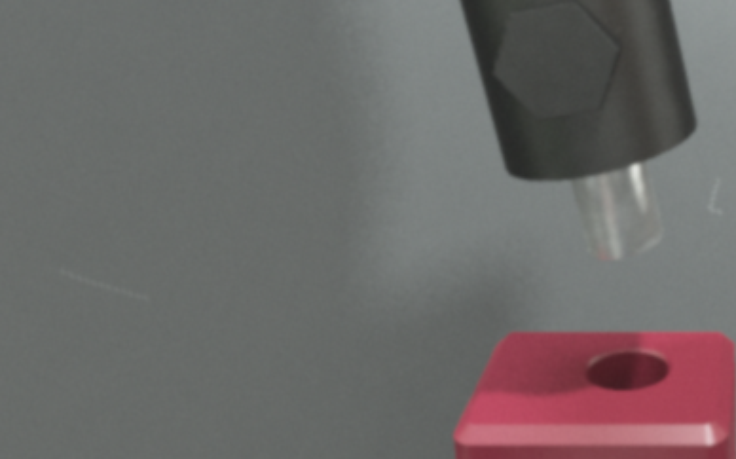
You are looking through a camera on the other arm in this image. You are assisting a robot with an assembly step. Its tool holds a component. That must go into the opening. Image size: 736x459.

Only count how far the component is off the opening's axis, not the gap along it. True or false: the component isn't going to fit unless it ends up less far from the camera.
False
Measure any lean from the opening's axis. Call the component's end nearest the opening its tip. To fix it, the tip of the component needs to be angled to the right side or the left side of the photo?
It needs to be angled to the left side.
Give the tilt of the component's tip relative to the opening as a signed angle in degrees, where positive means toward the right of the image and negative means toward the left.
+11°
